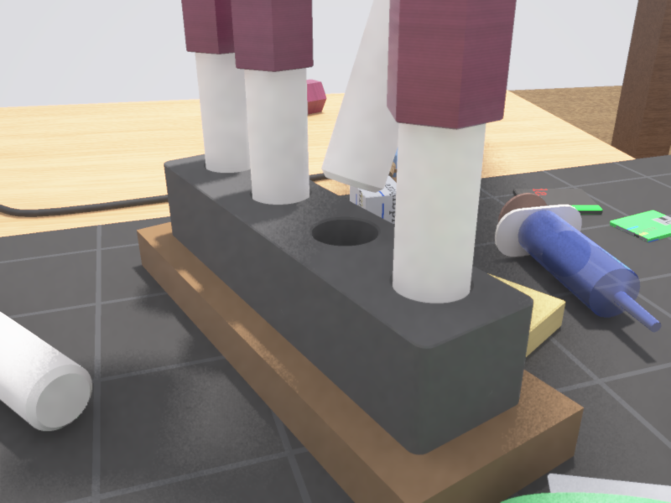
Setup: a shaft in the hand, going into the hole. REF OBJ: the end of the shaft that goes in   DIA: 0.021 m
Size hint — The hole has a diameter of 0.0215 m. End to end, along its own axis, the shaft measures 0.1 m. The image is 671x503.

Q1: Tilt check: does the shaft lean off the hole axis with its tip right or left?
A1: Left
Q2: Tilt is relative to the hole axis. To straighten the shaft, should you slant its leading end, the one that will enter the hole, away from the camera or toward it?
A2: away
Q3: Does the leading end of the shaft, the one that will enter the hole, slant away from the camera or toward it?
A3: toward
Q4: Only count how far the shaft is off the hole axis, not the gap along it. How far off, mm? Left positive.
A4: -1.8 mm
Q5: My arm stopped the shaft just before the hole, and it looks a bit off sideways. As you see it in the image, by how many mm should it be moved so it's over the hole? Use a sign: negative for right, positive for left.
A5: +1.8 mm
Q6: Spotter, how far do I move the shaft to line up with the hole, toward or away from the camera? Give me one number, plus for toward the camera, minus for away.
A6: +5.4 mm
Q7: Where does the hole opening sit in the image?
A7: [345, 230]
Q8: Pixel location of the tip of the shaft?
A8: [350, 184]
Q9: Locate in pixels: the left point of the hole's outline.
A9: [311, 230]
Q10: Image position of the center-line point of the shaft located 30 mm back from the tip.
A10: [380, 92]
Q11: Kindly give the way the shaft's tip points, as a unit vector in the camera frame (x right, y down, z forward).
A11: [-0.30, 0.94, 0.15]
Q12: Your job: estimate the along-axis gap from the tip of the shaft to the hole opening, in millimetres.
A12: 13.7 mm
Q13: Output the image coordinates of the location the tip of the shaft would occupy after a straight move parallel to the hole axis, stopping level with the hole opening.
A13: [350, 224]
